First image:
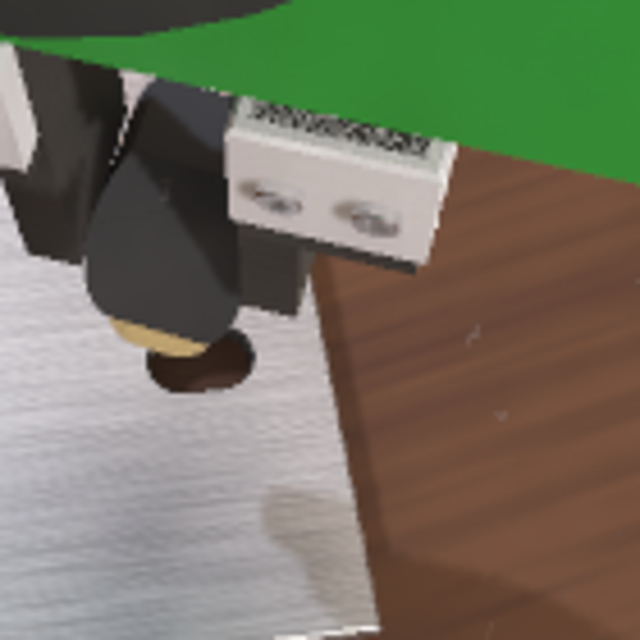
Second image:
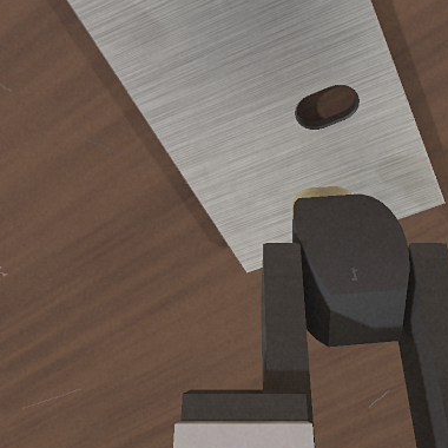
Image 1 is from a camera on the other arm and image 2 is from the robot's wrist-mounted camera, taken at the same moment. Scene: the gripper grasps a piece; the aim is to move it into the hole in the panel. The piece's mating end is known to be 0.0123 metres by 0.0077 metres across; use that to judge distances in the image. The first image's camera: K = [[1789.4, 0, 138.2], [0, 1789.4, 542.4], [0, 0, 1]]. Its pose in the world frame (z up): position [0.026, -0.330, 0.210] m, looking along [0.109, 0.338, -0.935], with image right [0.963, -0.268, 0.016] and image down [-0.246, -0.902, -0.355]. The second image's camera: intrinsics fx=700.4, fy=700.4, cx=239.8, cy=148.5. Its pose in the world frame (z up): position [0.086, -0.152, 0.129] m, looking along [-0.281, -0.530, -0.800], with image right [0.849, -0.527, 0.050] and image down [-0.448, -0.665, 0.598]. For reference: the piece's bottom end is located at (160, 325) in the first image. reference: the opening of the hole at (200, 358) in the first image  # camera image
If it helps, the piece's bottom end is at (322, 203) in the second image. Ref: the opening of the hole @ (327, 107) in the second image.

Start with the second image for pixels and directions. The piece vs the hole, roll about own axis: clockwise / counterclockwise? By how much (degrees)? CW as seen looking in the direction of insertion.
clockwise, 24.1°
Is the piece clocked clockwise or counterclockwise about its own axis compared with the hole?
clockwise
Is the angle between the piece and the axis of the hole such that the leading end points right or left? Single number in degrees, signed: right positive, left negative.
-5.3
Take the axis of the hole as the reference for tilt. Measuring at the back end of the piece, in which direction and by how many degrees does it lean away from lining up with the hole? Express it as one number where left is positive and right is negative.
-5.3°
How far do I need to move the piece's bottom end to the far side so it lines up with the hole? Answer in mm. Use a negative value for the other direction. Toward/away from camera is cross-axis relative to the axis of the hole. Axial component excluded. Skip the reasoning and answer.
-6.7
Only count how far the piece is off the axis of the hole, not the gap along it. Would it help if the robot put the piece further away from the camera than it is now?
No
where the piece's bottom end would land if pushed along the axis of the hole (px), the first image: (156, 405)
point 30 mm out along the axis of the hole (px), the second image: (352, 200)
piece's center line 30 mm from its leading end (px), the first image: (197, 149)
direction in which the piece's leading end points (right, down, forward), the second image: [-0.10, -0.46, 0.88]
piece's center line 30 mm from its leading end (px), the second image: (361, 304)
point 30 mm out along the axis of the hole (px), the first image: (213, 237)
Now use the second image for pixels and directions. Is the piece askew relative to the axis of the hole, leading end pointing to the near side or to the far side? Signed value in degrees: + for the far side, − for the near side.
8.2
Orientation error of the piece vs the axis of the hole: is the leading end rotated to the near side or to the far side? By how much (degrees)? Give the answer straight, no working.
far side, 8.2°
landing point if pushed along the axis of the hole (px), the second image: (308, 138)
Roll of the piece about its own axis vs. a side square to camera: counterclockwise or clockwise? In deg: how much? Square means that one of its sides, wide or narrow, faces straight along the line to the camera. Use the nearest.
clockwise, 20.0°
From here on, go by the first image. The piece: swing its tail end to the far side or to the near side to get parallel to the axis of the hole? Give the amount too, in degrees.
near side, 8.4°
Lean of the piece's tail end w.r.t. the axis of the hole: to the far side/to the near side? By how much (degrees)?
far side, 8.4°
